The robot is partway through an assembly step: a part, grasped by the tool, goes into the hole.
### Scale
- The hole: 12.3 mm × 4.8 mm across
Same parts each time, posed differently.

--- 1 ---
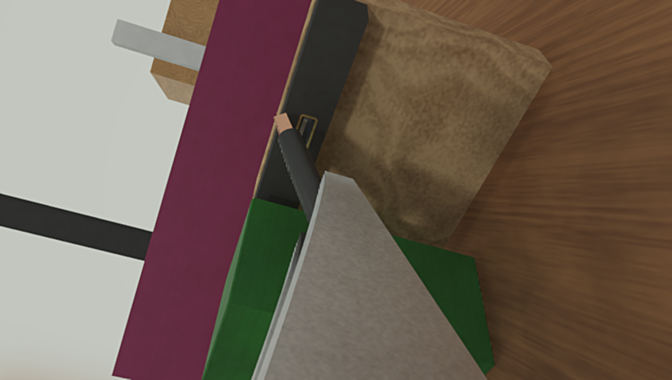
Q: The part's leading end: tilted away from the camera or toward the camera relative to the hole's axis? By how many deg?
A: toward, 5°

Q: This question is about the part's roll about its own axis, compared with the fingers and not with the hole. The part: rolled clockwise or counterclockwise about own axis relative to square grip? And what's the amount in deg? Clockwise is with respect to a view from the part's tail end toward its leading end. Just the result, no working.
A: counterclockwise, 30°

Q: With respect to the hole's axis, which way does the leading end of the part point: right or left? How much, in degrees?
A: left, 20°

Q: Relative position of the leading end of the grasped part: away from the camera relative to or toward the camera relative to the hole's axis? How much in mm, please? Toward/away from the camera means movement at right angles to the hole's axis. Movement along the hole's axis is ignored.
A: toward, 3.5 mm
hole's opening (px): (303, 132)
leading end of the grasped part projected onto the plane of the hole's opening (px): (285, 121)
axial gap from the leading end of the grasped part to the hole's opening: 5.1 mm

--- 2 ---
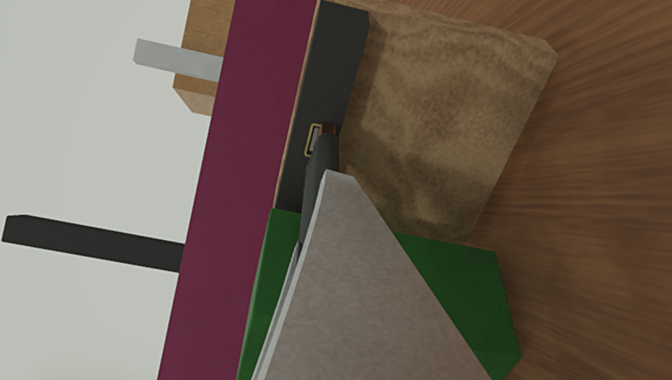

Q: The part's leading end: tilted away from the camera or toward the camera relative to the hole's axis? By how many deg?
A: toward, 1°

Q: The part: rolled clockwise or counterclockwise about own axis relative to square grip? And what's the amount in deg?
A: 0°

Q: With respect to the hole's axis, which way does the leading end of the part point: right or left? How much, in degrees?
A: 0°

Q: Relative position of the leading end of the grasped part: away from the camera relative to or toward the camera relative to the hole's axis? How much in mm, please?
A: toward, 4.3 mm
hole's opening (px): (316, 141)
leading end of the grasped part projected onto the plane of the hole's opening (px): (323, 131)
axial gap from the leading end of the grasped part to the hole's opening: 4.0 mm

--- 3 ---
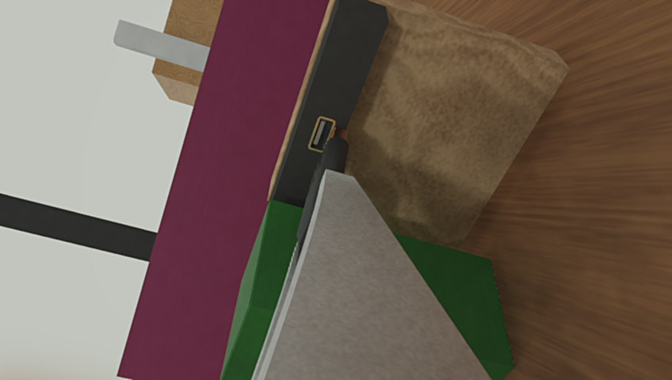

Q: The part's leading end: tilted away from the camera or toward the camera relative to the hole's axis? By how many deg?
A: away, 1°

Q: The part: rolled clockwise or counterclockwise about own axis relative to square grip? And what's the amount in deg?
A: clockwise, 3°

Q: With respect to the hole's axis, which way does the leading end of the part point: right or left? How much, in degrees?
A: right, 6°

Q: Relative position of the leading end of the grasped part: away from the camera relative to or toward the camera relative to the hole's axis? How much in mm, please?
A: away, 1.5 mm
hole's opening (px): (321, 134)
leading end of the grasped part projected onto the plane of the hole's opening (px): (335, 139)
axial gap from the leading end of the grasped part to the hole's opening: 1.9 mm

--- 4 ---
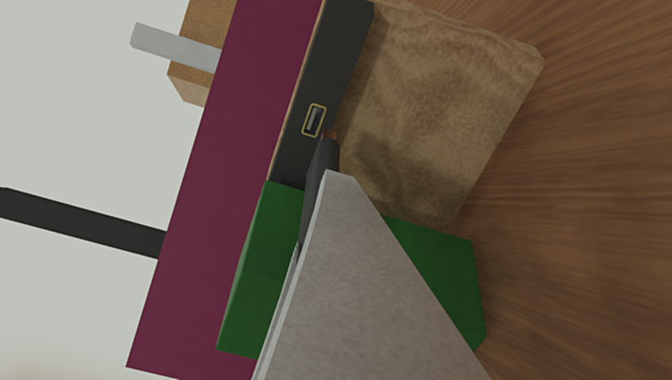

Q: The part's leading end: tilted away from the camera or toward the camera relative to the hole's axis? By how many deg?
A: away, 2°

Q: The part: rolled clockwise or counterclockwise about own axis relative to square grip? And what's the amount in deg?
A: 0°

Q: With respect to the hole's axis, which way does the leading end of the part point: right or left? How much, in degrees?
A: 0°

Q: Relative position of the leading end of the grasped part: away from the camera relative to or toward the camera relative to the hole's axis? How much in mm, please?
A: toward, 1.3 mm
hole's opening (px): (313, 120)
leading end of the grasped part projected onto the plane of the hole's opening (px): (327, 119)
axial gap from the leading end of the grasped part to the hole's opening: 18.8 mm

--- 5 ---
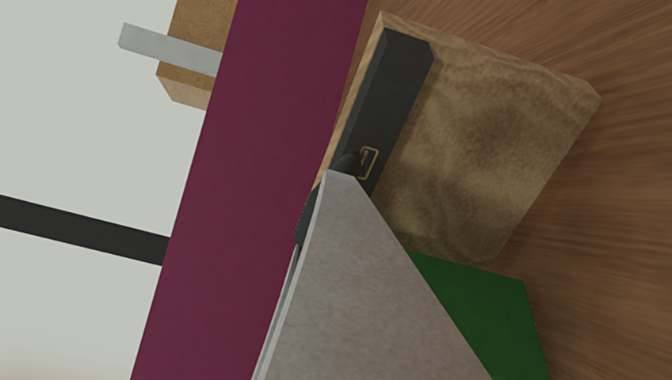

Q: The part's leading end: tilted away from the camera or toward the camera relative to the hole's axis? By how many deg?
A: away, 15°

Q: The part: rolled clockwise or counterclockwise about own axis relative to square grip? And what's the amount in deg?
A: counterclockwise, 1°

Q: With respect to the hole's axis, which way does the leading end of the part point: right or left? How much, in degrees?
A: right, 14°

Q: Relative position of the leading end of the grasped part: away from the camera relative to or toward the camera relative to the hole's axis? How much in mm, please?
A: toward, 1.9 mm
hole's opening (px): (364, 163)
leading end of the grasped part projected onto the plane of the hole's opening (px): (353, 159)
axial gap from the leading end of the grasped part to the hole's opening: 5.3 mm

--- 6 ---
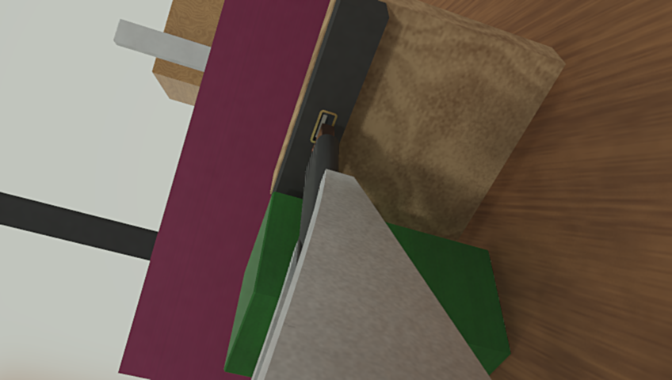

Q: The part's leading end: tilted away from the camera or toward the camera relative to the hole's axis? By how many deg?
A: 0°

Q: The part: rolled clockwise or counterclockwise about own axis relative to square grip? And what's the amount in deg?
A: 0°

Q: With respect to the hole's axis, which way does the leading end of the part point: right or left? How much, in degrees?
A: 0°

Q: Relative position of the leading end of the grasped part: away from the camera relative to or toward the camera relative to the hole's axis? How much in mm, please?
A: 0.0 mm
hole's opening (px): (323, 128)
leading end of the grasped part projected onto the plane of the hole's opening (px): (323, 128)
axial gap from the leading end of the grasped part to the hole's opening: 7.6 mm

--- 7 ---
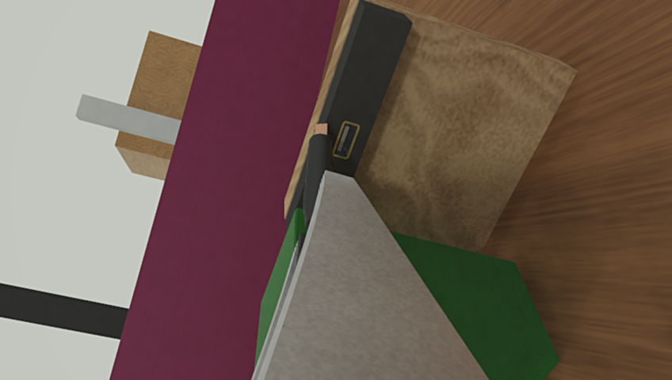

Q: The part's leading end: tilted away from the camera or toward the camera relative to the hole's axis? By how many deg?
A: toward, 6°

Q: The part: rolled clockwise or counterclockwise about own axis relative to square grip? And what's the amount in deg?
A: counterclockwise, 23°

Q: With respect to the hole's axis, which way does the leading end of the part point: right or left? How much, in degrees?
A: right, 6°

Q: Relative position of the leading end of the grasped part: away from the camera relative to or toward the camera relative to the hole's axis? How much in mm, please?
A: toward, 2.6 mm
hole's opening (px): (345, 140)
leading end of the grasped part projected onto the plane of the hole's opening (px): (322, 137)
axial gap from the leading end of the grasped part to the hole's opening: 1.2 mm

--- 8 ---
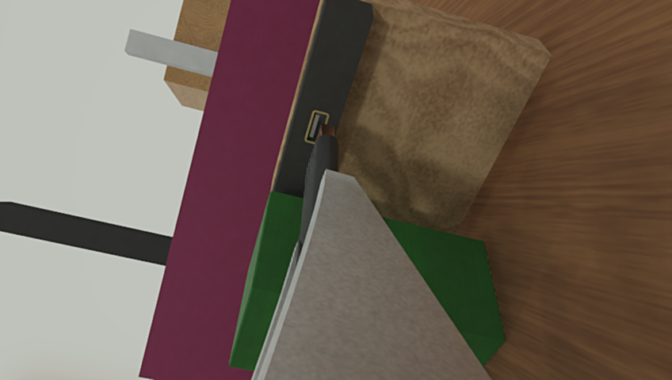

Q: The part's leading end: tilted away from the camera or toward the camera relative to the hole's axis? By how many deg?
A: 0°

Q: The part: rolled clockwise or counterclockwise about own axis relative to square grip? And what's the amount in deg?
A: counterclockwise, 1°

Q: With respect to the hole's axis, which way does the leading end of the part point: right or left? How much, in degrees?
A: 0°

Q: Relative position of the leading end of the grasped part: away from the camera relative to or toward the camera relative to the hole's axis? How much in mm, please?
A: toward, 3.0 mm
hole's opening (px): (316, 127)
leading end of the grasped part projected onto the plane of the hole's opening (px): (324, 121)
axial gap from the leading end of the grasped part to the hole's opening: 13.0 mm
